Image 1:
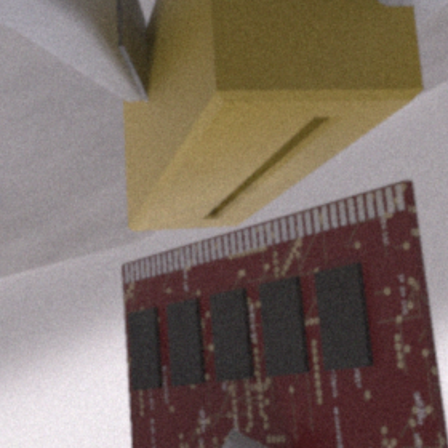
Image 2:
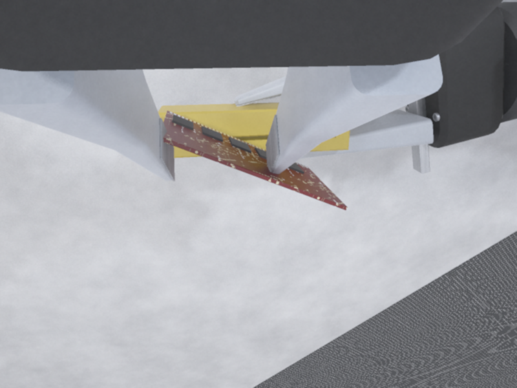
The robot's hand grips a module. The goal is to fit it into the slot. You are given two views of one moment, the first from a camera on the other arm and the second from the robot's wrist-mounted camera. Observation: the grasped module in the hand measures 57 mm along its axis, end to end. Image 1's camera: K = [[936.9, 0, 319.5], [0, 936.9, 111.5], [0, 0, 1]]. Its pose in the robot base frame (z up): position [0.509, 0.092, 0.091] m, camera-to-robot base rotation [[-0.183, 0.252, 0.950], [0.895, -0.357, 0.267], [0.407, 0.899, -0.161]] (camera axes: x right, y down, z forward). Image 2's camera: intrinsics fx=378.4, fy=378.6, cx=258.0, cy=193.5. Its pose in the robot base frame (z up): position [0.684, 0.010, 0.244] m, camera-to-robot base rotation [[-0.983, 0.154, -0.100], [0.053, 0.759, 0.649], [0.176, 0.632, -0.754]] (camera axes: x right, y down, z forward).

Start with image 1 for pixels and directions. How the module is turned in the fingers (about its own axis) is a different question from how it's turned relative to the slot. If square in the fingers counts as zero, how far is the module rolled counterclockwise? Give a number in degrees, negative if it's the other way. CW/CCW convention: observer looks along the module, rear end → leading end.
-24.8
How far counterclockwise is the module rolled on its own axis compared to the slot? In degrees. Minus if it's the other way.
-24.5
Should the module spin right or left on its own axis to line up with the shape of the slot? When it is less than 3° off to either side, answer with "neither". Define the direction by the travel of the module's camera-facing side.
Left
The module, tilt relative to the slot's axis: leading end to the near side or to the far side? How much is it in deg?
Far side, 1.1°
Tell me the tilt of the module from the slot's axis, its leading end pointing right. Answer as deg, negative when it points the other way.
-1.1
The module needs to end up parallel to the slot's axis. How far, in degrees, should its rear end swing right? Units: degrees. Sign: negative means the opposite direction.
-1.1
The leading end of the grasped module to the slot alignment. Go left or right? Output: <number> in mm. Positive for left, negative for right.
-2.7
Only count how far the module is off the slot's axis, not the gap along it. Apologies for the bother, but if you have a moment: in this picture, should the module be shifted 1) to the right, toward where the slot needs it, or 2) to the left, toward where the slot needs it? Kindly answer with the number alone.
1
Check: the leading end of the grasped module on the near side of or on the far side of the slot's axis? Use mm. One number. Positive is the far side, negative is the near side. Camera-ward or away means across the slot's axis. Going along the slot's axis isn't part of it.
12.4
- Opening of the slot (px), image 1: (254, 180)
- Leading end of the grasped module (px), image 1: (241, 229)
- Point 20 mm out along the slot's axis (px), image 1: (264, 308)
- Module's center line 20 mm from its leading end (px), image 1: (252, 349)
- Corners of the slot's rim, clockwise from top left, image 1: (206, 217), (315, 121), (332, 120), (217, 217)
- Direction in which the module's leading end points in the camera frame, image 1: [-0.11, -0.96, 0.26]
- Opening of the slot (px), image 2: (263, 138)
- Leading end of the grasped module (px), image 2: (241, 141)
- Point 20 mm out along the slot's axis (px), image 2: (270, 146)
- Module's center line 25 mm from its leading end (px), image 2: (248, 154)
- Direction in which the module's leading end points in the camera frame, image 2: [-0.17, -0.36, 0.92]
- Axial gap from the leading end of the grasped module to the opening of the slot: 6.0 mm
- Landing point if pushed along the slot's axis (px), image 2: (239, 139)
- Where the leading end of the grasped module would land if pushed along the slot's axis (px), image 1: (239, 194)
